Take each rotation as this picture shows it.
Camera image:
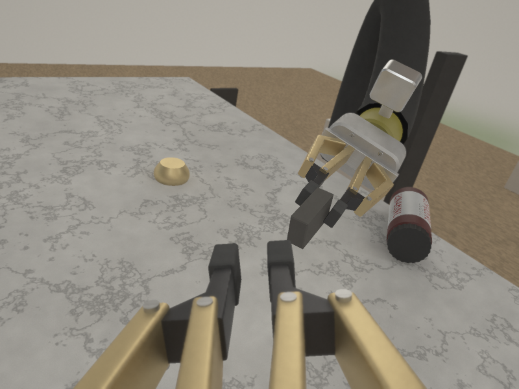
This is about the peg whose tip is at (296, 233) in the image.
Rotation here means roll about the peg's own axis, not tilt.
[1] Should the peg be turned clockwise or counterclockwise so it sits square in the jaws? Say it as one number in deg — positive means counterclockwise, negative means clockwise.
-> -16
